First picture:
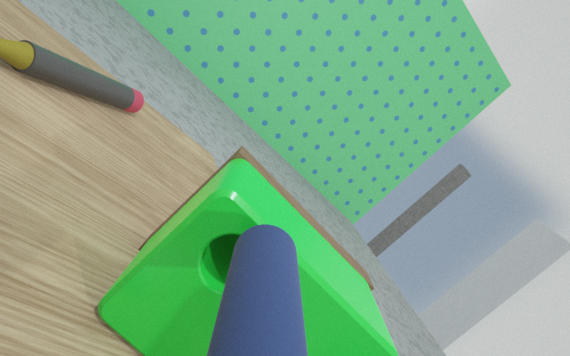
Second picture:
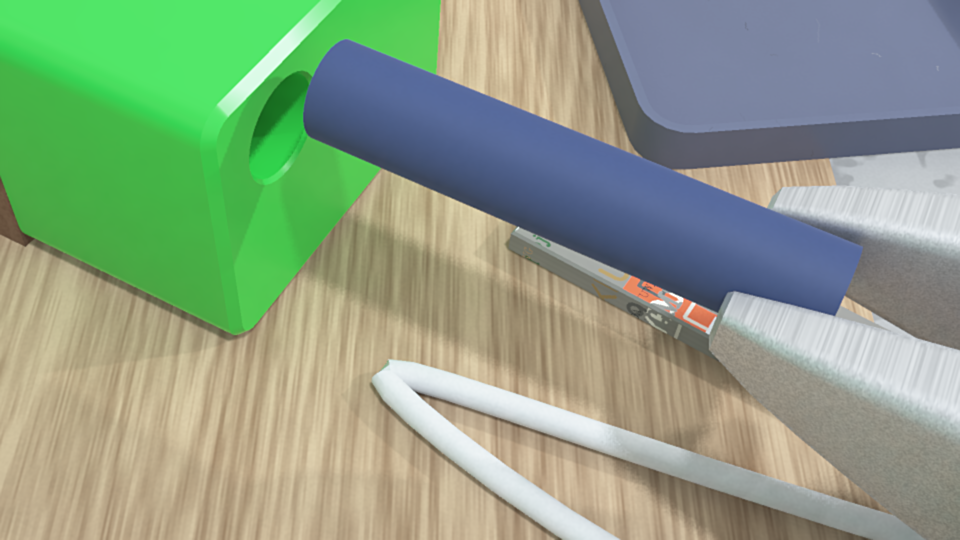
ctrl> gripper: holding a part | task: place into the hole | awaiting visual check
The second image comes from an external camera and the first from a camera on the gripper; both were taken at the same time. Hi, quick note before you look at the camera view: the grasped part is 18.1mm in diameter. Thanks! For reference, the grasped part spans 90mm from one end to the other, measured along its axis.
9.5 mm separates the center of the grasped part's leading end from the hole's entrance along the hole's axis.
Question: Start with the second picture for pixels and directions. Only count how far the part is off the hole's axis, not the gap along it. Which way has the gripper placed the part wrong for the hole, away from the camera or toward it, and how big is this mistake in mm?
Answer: Toward the camera, 8.8 mm.
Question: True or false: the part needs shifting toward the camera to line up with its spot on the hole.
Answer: False
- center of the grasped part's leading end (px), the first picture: (265, 254)
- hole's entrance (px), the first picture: (233, 266)
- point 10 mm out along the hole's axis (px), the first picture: (229, 280)
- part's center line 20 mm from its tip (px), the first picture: (263, 285)
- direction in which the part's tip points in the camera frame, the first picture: [0.00, -0.23, 0.97]
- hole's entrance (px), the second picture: (283, 128)
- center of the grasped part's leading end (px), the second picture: (331, 89)
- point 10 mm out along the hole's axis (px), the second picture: (331, 148)
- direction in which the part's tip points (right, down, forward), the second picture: [-0.89, -0.40, 0.23]
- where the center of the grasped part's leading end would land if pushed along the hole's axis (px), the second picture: (284, 69)
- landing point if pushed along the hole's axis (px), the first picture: (266, 242)
